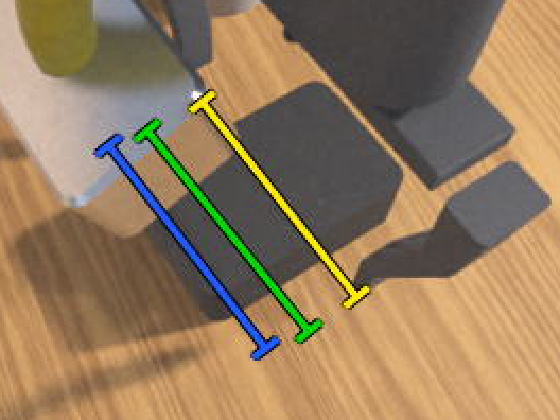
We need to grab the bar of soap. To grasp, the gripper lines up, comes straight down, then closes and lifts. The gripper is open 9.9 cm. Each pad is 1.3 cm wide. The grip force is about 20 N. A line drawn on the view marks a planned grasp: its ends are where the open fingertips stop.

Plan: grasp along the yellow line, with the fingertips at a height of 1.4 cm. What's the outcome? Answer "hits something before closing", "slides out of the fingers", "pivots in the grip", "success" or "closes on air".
success
